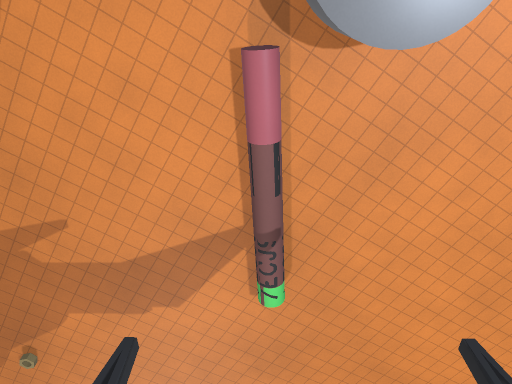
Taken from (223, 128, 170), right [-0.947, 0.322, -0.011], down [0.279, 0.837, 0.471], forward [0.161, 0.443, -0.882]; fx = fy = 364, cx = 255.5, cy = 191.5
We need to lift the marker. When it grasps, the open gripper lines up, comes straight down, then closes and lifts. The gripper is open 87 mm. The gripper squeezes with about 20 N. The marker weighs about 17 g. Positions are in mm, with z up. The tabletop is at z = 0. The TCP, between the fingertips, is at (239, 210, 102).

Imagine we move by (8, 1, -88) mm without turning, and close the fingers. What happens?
It slips out of the fingers as they lift.
